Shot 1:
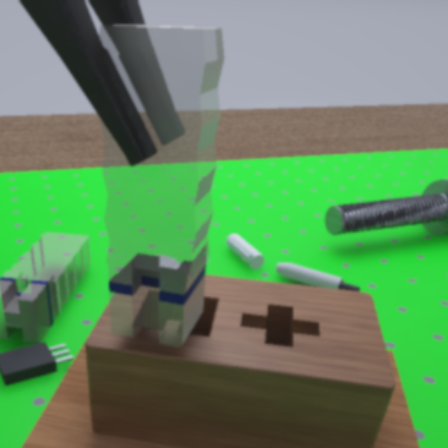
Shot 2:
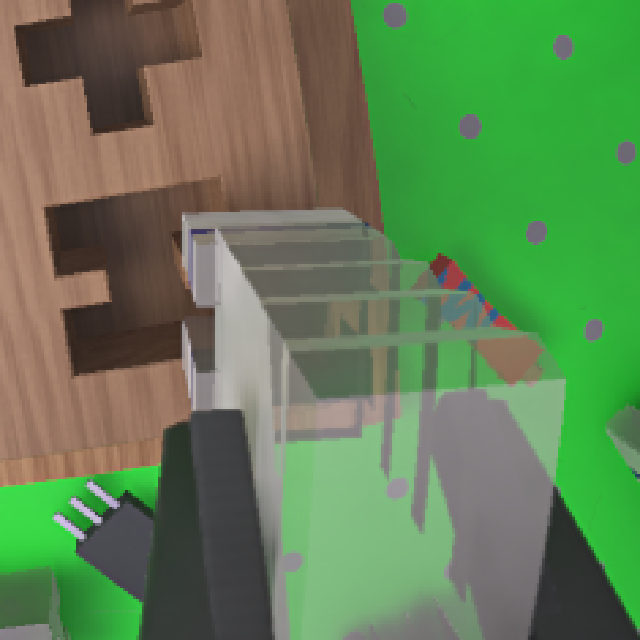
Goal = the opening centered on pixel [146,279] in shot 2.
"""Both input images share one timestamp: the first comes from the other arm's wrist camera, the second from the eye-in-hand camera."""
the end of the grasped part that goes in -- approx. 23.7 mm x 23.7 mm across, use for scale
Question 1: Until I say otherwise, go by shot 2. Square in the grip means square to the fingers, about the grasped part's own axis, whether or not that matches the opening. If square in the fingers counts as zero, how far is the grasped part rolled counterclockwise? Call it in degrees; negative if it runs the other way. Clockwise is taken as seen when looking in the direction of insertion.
0
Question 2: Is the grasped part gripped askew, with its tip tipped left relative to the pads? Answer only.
no
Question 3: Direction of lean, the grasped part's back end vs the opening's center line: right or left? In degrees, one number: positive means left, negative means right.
2
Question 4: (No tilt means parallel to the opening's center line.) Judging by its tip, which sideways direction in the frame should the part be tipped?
Left
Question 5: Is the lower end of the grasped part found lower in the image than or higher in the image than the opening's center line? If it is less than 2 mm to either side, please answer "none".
none
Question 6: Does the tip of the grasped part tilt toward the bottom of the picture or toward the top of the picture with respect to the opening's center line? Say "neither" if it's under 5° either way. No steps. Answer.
neither
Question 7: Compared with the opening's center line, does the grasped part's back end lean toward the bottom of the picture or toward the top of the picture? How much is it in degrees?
1° down
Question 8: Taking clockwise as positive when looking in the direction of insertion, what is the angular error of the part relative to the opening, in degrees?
8°
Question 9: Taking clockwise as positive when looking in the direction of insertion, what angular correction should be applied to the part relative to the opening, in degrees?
-8°
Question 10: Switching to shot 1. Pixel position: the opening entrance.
(177, 311)
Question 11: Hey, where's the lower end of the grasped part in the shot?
(158, 323)
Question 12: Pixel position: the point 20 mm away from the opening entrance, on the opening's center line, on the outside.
(179, 261)
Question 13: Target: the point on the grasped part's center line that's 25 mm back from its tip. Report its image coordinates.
(159, 252)
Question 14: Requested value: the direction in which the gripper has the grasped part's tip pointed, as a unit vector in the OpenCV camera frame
[-0.02, 0.84, 0.54]
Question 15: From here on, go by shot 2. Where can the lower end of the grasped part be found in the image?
(262, 288)
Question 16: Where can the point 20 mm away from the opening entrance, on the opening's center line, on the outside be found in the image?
(155, 310)
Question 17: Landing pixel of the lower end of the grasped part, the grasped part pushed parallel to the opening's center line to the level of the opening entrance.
(257, 281)
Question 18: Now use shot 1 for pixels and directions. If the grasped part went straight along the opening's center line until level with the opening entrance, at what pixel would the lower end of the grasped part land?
(158, 335)
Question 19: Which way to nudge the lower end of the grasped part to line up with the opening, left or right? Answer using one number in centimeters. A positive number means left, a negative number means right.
-0.63
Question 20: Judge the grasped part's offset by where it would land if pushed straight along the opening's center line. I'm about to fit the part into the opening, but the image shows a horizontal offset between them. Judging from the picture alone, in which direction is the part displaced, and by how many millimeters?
Left, 6.3 mm.
